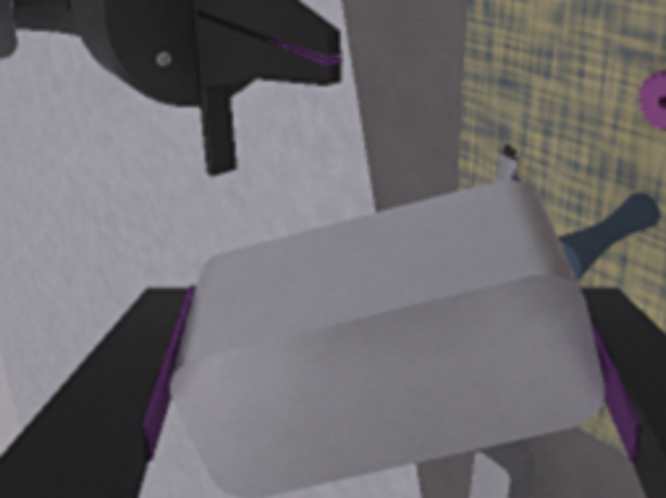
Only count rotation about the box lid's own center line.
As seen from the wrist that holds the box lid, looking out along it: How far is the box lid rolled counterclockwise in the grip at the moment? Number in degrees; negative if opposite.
16
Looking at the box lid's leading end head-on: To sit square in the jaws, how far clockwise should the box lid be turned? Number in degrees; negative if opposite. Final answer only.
-16
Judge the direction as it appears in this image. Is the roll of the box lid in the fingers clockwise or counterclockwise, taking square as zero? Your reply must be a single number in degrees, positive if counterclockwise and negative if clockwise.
16
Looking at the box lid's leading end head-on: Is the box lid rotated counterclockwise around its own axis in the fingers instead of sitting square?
No
